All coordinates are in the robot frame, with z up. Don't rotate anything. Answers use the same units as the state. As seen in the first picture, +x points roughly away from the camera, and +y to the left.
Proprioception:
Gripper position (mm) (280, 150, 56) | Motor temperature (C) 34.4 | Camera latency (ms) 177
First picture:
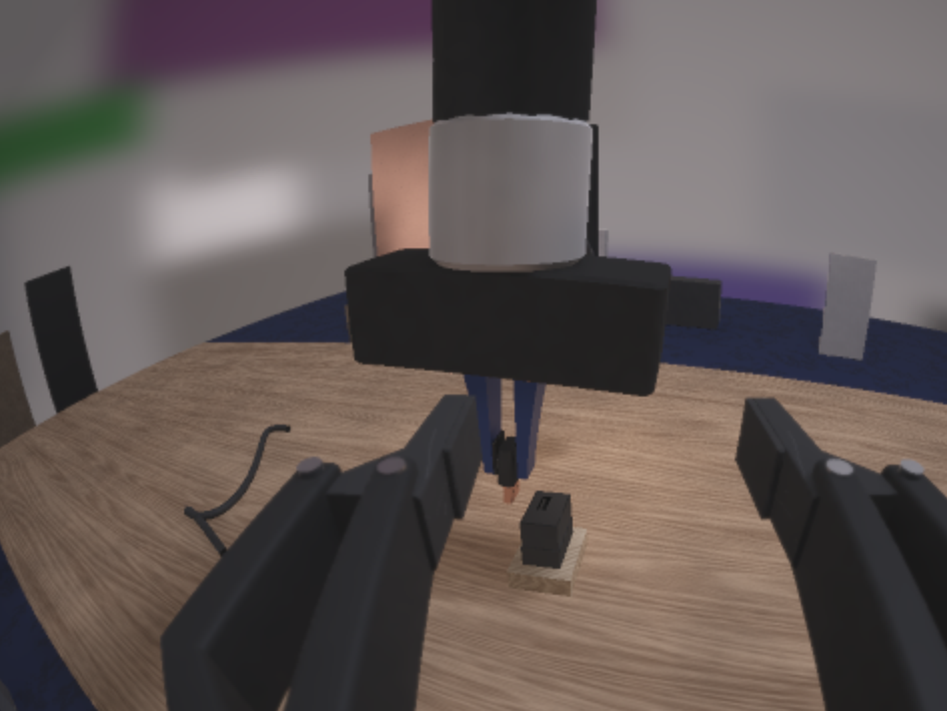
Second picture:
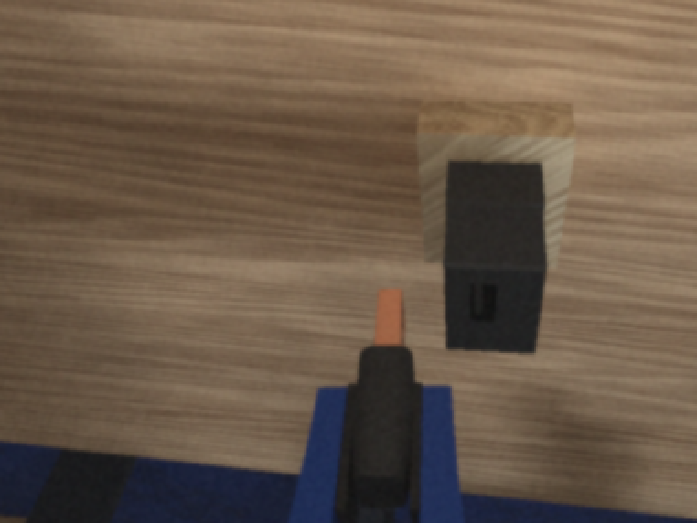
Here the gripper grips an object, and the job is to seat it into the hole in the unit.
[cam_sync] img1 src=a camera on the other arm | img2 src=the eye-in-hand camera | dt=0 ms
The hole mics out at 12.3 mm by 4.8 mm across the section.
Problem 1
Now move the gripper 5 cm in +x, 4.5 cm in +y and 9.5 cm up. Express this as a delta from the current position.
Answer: (50, 45, 95)
